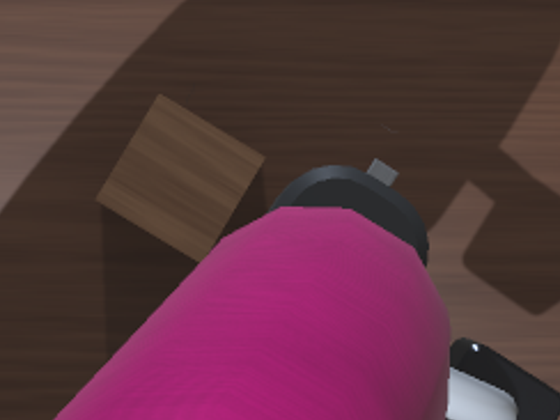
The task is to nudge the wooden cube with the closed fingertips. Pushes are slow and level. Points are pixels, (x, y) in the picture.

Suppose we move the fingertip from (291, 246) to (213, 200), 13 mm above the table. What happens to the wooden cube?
It slides along with almost no turn.
